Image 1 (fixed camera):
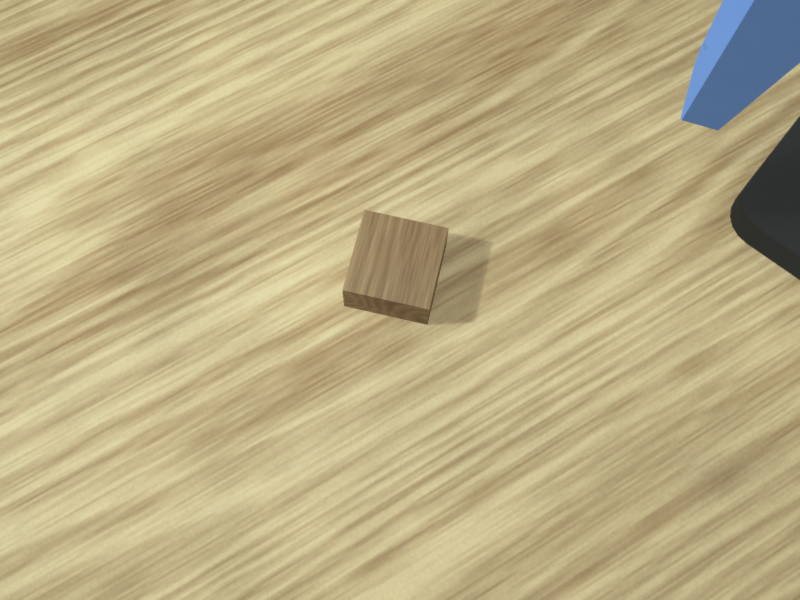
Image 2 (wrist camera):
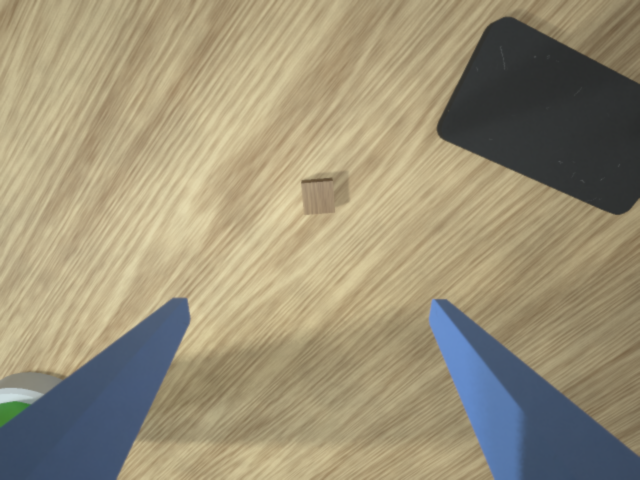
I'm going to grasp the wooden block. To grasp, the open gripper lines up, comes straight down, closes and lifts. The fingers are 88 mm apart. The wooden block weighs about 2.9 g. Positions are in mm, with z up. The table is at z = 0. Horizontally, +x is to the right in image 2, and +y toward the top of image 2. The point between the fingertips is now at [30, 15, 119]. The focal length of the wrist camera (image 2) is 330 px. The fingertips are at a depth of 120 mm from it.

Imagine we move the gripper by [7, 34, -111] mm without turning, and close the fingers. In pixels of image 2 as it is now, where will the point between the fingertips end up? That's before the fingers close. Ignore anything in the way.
[323, 163]

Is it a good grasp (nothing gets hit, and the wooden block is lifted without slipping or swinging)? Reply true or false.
false
